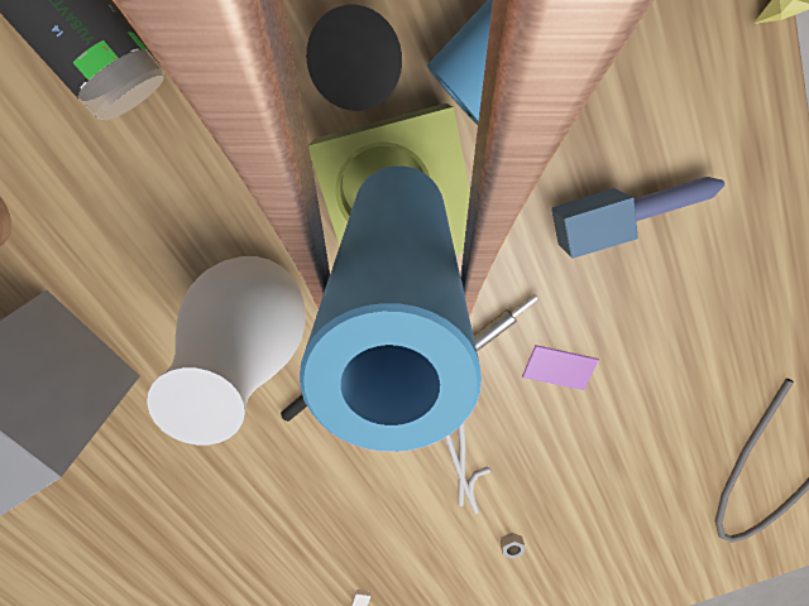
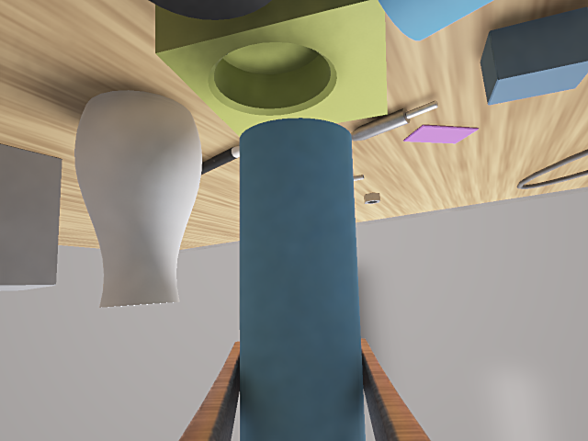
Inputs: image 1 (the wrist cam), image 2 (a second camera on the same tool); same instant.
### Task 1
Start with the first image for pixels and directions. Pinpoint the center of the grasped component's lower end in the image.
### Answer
[399, 211]
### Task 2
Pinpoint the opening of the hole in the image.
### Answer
[384, 192]
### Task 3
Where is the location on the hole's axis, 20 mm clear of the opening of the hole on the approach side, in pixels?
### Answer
[384, 202]
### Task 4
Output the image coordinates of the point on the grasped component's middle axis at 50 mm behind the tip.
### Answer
[397, 254]
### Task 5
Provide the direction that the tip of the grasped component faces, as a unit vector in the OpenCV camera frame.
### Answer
[0.00, -0.47, 0.88]
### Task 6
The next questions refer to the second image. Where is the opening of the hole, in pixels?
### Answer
[273, 85]
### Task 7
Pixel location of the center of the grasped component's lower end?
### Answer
[295, 141]
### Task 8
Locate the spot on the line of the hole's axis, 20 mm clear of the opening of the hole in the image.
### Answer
[276, 137]
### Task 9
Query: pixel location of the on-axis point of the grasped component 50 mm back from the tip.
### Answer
[298, 282]
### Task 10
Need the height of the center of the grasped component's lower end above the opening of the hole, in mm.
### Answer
20.3 mm
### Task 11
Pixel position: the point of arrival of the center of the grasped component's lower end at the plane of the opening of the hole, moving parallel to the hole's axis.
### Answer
[291, 90]
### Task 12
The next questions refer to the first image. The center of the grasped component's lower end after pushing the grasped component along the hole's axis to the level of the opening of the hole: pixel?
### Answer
[398, 200]
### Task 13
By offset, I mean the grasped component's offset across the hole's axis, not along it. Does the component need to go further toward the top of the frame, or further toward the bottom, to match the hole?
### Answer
Further toward the top
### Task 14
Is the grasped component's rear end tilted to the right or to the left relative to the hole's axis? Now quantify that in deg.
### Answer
left, 2.7°
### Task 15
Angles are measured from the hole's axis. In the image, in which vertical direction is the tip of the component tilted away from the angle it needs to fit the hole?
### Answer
Up
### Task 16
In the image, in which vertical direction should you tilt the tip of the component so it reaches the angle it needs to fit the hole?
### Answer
Down
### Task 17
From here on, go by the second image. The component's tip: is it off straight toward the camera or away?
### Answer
Toward, by 2.5°.
